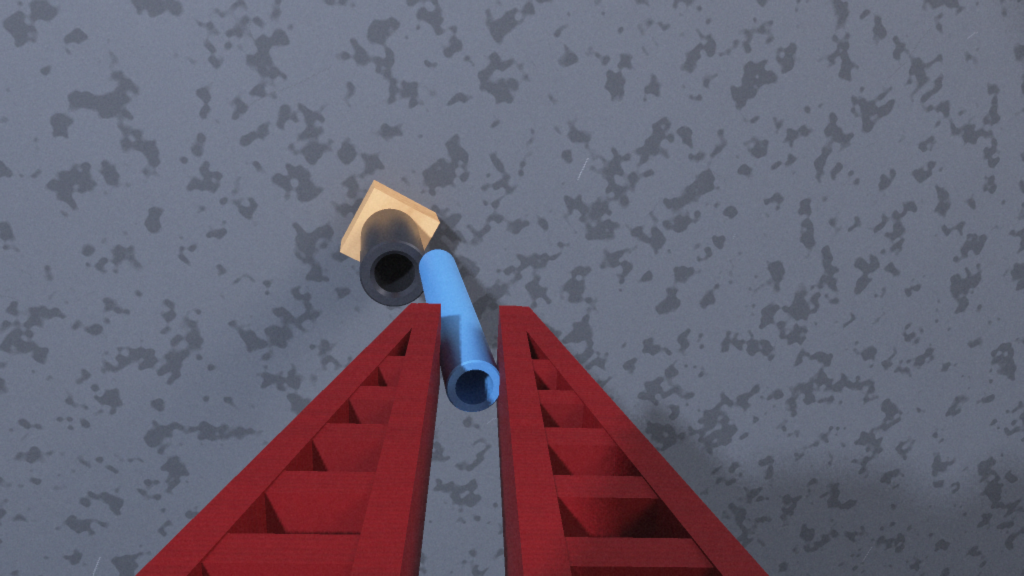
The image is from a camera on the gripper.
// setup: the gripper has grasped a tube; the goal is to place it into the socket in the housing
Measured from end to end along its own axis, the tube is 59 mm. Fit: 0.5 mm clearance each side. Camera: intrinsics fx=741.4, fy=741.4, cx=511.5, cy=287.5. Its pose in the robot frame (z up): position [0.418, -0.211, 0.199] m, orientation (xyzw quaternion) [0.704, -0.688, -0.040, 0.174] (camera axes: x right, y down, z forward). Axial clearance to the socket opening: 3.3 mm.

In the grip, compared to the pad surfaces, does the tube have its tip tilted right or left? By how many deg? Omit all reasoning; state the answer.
left, 8°
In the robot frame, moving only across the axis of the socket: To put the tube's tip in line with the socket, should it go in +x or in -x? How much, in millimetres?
-x, 2.5 mm
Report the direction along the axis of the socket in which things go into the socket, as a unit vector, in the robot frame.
[0.00, 0.00, -1.00]
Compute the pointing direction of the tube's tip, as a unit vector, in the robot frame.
[0.00, -0.01, -1.00]
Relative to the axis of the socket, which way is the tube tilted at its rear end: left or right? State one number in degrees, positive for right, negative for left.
0
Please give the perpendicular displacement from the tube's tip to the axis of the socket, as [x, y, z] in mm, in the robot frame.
[-2.5, 8.7, 0.0]
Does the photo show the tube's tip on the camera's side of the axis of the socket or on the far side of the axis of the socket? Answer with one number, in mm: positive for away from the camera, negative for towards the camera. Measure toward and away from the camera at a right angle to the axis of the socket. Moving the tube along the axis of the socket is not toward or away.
-0.5
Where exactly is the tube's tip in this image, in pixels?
(437, 267)
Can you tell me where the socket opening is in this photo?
(394, 274)
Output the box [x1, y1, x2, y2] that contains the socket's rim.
[374, 254, 415, 293]
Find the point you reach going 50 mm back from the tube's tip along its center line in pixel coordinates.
(466, 361)
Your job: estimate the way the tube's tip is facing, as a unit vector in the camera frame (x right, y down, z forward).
[-0.18, -0.30, 0.94]
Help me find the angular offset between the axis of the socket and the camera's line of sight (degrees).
17°
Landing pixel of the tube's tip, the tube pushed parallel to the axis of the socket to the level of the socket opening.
(436, 263)
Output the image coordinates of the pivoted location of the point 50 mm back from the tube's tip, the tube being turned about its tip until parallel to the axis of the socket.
(468, 360)
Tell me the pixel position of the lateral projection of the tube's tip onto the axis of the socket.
(395, 278)
